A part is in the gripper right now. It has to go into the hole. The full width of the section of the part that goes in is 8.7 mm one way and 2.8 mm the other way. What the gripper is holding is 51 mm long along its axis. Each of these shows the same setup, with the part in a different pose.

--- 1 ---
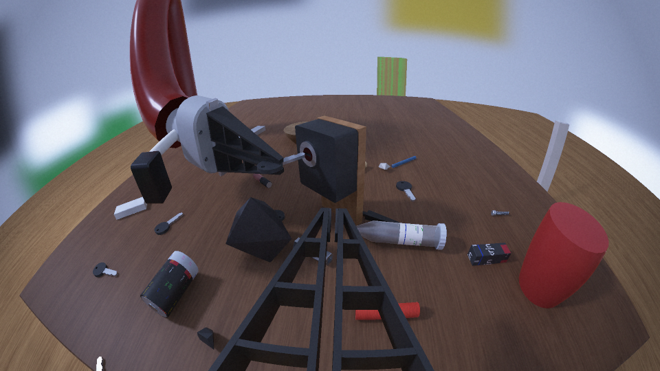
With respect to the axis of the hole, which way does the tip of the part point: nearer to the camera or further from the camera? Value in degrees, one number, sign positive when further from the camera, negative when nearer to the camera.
0
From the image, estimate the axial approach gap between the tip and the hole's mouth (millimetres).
4.4

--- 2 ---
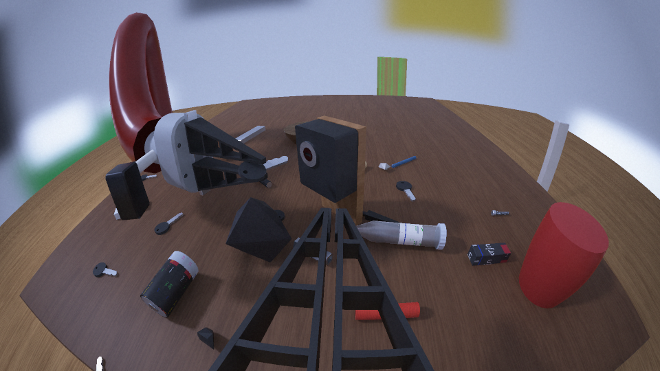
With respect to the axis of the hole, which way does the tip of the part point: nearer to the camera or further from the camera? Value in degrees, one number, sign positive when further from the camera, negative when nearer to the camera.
+7
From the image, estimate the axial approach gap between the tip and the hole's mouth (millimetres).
25.0

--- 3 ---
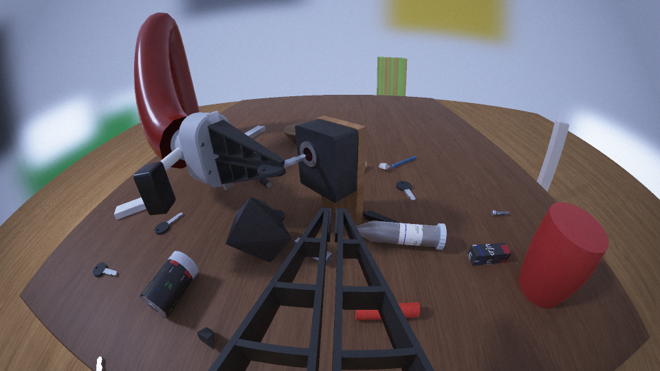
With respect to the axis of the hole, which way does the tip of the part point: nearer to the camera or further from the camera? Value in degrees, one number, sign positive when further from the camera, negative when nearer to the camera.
0
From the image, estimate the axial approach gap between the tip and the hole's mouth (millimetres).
5.3

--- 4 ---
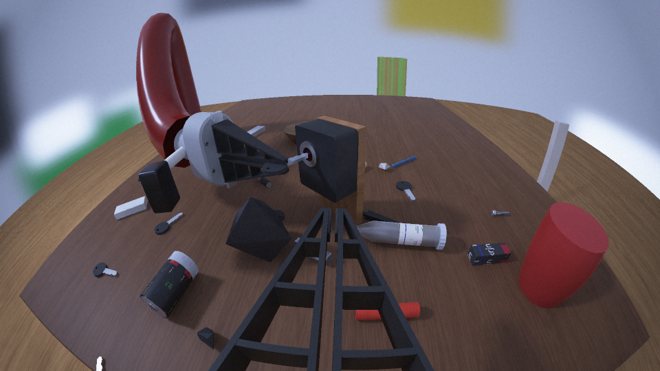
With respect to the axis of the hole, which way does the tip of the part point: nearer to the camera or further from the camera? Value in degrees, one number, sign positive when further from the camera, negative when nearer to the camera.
0
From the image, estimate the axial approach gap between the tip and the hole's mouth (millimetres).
0.2

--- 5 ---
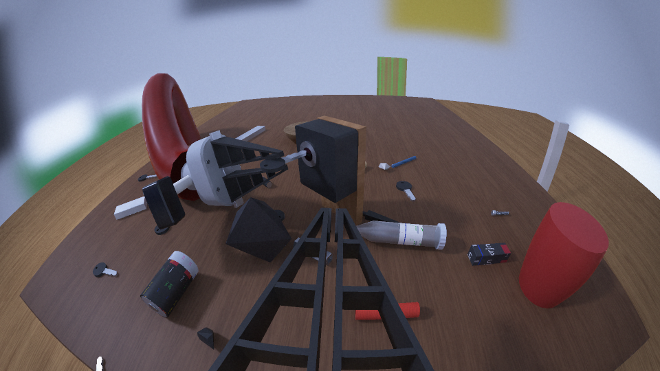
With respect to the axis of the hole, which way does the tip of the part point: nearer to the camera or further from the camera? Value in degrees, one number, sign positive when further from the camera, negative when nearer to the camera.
0
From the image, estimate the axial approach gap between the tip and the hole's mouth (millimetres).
0.6

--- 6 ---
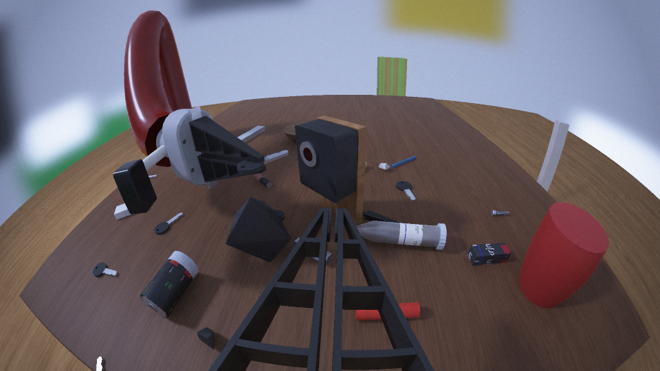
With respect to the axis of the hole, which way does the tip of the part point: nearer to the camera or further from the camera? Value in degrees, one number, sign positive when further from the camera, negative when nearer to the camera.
0
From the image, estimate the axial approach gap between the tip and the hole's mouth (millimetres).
24.0

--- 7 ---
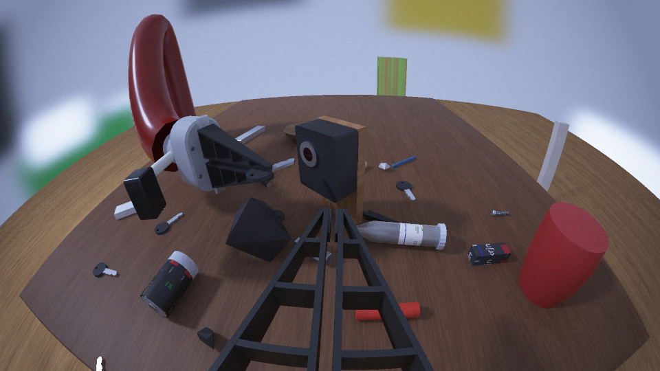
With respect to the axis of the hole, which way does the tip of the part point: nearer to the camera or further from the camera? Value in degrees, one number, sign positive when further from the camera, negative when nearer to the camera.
0
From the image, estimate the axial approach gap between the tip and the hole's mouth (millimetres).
17.0

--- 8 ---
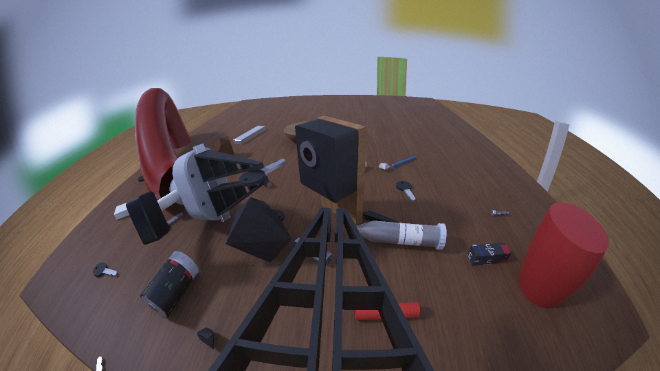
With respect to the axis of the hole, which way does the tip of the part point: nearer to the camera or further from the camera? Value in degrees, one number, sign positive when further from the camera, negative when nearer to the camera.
+6
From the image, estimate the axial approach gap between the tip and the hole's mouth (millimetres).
24.1
